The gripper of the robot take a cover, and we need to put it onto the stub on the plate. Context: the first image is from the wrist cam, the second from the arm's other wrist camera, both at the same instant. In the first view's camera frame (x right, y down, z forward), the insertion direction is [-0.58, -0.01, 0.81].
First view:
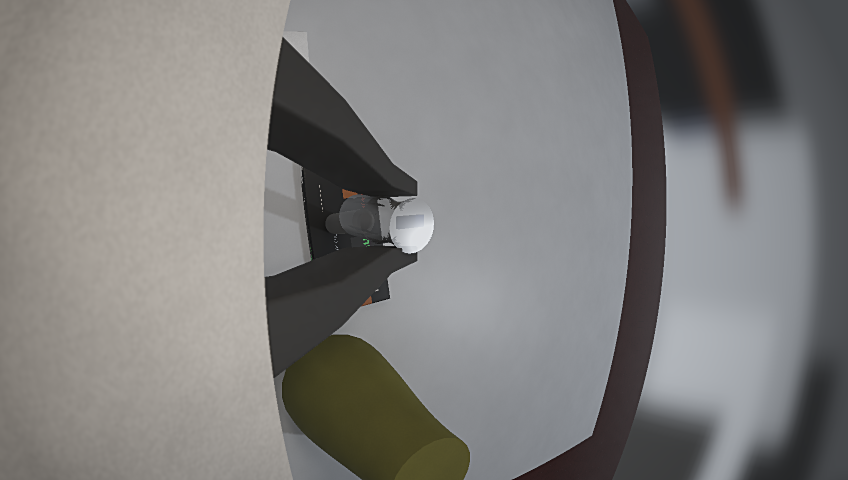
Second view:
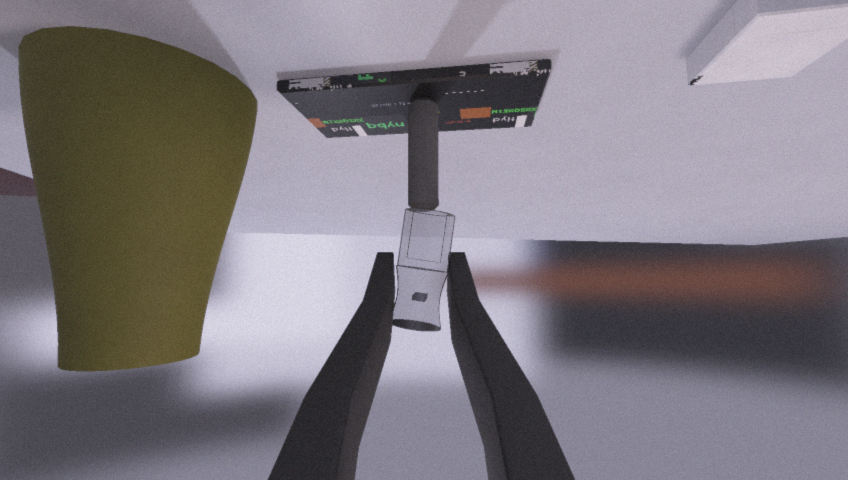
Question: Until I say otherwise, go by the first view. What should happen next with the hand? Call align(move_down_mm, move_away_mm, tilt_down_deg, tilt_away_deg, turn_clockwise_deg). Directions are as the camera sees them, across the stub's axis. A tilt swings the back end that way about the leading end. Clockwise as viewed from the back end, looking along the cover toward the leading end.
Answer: align(3.2, 4.7, -9, -3, 0)
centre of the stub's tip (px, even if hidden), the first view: x=365, y=220
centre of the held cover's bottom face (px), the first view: x=357, y=215
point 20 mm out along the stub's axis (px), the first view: x=384, y=219
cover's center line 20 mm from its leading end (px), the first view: x=379, y=219
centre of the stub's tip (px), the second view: x=423, y=210
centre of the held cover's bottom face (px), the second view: x=430, y=212
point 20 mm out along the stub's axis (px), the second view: x=423, y=259
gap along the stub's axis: 1.9 mm
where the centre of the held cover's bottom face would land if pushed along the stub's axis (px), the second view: x=430, y=207
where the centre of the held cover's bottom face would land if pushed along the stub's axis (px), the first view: x=355, y=215
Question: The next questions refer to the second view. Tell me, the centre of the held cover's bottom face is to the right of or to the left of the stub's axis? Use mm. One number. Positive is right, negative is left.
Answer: 2.7
